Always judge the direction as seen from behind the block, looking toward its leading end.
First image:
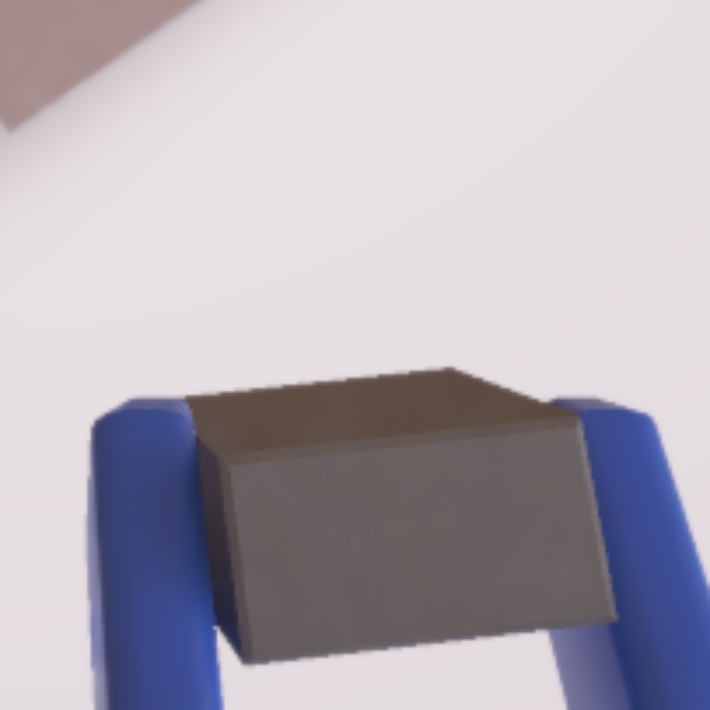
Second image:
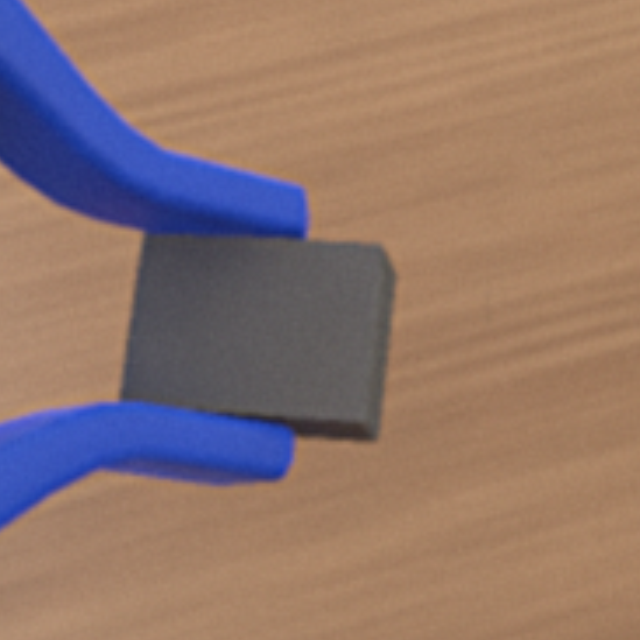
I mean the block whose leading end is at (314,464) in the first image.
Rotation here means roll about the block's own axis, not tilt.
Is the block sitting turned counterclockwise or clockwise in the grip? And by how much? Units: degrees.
5° counterclockwise
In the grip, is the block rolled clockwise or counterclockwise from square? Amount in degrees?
5° counterclockwise
